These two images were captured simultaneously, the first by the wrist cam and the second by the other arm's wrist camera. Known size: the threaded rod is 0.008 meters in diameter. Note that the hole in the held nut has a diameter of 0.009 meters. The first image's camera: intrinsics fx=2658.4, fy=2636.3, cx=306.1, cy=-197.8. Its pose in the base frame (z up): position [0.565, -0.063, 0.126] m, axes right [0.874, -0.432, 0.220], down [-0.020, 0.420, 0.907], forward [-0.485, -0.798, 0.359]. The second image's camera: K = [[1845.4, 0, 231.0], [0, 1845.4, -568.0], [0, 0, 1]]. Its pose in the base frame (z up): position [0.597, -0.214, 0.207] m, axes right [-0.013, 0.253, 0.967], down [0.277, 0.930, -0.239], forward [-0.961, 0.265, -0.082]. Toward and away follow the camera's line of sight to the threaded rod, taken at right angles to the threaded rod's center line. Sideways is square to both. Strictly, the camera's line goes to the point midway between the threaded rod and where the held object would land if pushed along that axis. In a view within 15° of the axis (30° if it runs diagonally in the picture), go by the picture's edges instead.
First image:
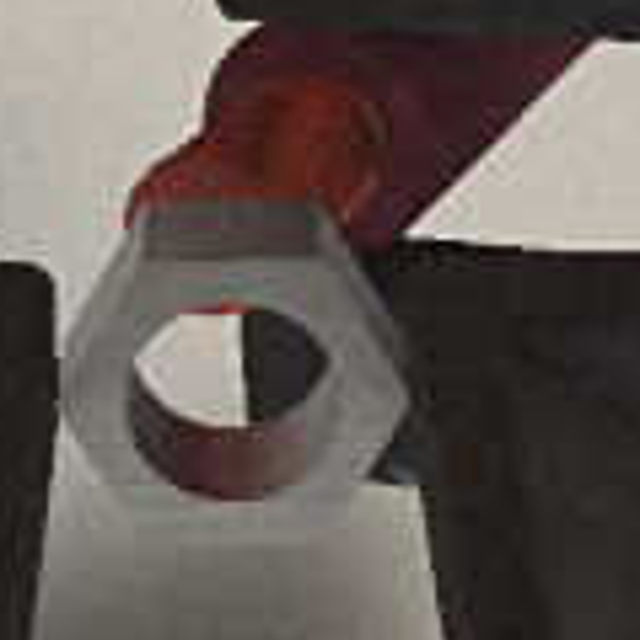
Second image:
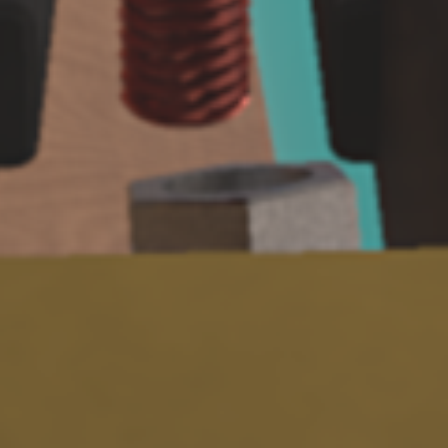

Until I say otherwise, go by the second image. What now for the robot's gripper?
Swing the held nut's tail end 4° left and 23° away from the camera, pivoting on its leading end. Shift the held nut 3.0 mm left and 2.9 mm away from the camera. Then push it straight on.
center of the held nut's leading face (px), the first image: (232, 334)
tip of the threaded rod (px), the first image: (197, 239)
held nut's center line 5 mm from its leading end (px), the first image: (233, 384)
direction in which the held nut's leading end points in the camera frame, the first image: [-0.03, -0.23, 0.97]
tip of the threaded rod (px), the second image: (185, 97)
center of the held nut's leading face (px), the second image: (236, 179)
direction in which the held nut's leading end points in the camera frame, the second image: [-0.08, -0.97, 0.24]
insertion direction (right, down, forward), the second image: [-0.01, -0.99, -0.15]
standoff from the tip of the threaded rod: 3.6 mm
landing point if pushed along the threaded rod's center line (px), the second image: (236, 122)
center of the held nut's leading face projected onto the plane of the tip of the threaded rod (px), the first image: (263, 305)
